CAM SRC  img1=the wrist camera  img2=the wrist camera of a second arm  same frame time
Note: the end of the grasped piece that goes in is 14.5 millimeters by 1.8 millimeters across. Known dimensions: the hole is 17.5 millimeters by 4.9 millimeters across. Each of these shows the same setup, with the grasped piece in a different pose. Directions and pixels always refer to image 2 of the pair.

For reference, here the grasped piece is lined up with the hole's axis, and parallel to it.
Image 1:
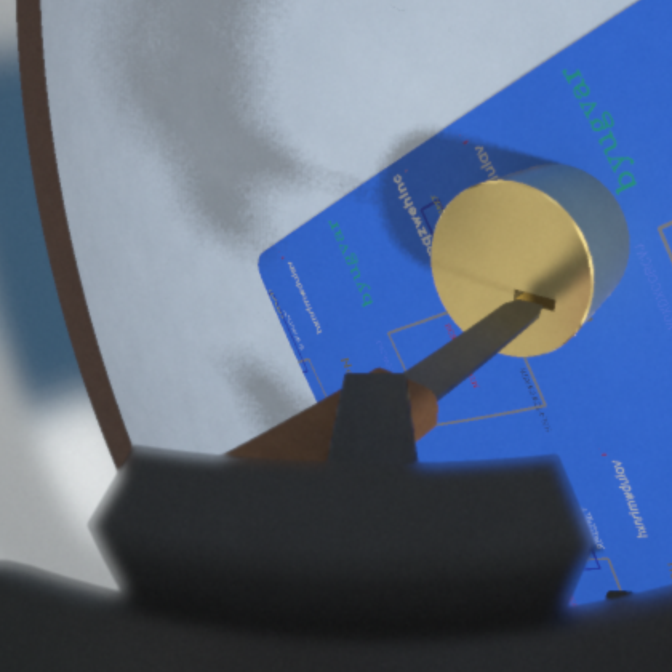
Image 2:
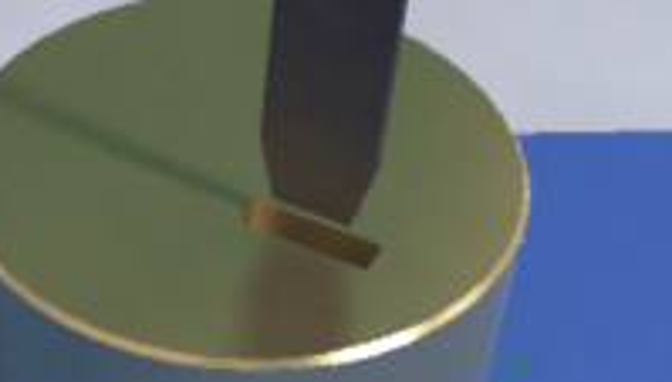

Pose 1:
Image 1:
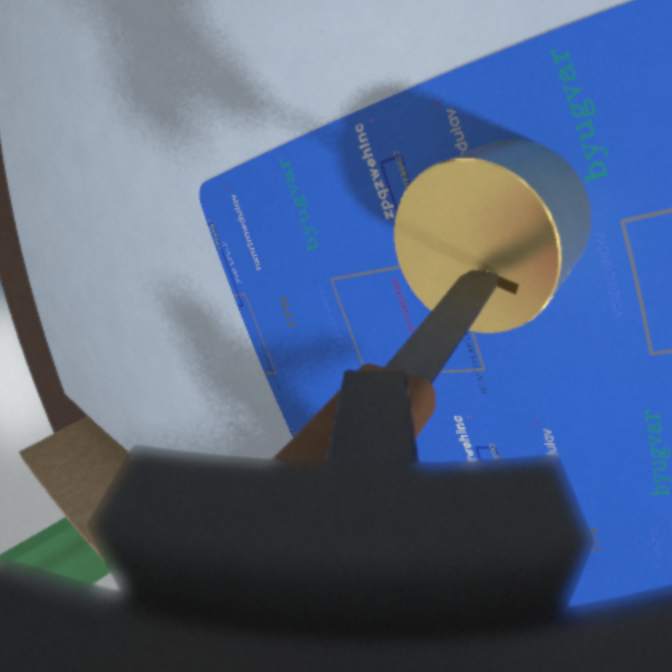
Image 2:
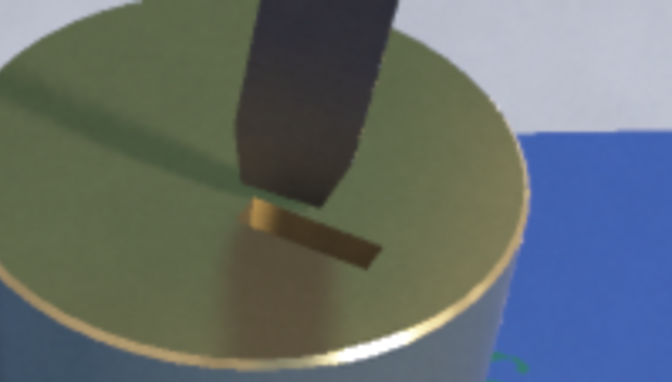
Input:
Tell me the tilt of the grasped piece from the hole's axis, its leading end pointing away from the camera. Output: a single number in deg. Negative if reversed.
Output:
4
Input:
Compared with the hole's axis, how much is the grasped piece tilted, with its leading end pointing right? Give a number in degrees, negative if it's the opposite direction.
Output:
-6
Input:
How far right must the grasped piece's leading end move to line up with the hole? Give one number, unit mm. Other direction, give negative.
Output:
3.8
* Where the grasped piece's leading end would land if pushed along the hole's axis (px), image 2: [280, 207]
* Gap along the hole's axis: 2.0 mm

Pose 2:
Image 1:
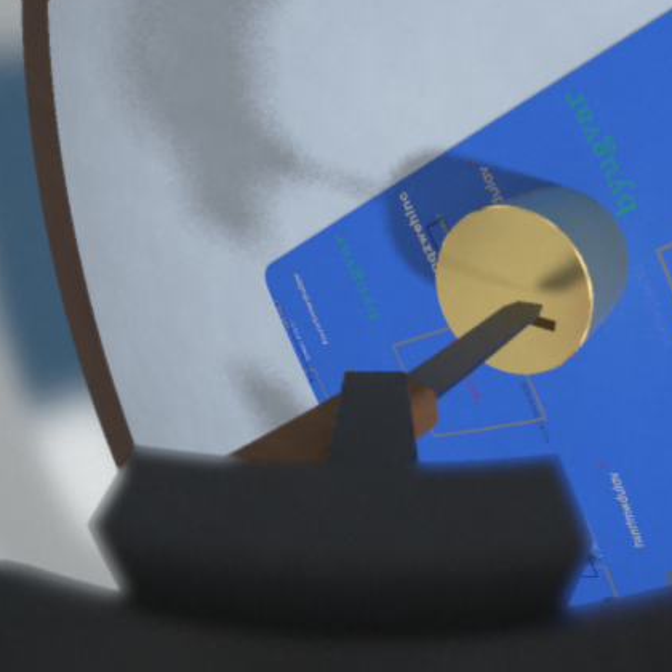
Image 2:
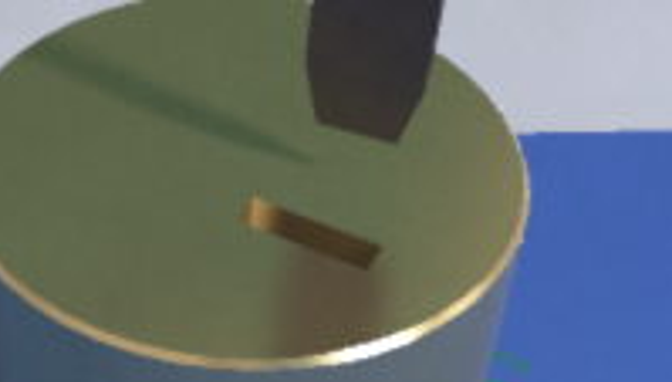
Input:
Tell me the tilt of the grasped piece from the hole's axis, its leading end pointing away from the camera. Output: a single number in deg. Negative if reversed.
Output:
1
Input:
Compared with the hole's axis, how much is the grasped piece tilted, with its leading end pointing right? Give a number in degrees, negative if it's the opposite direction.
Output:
0
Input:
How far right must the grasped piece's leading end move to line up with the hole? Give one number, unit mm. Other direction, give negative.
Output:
-4.0
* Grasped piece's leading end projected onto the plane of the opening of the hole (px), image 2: [349, 186]
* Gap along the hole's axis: 7.7 mm

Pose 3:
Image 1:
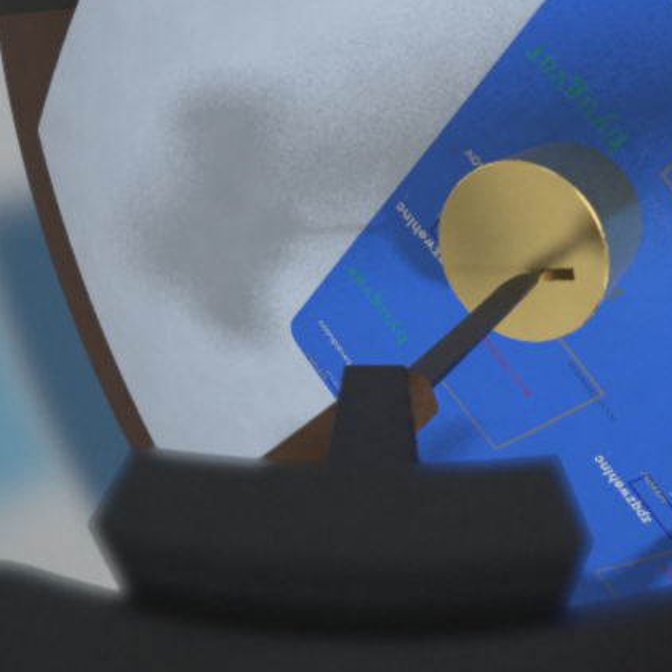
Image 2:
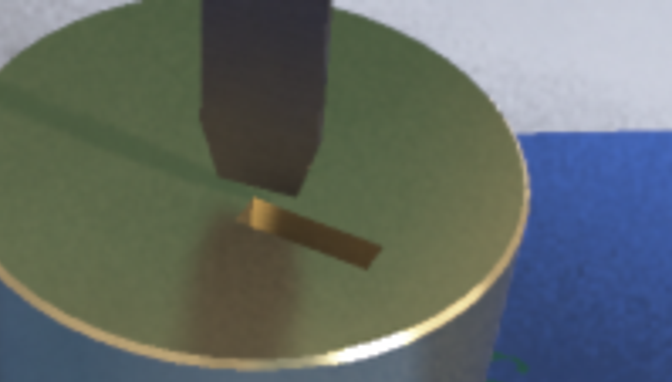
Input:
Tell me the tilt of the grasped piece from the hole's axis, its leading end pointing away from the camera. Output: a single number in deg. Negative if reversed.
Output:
4
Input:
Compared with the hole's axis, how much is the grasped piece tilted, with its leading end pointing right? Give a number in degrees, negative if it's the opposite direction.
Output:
2
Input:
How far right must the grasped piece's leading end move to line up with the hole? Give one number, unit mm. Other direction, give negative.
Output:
6.7
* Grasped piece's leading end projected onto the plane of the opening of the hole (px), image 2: [256, 203]
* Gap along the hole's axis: 2.6 mm
